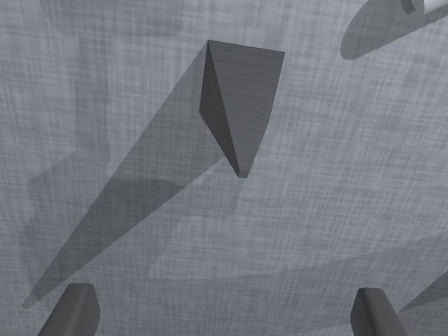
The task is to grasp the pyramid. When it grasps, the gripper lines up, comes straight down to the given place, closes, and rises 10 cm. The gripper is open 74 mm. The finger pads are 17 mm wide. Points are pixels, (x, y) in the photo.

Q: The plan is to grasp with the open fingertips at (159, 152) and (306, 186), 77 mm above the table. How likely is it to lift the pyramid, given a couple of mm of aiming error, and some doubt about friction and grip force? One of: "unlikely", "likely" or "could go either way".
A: could go either way
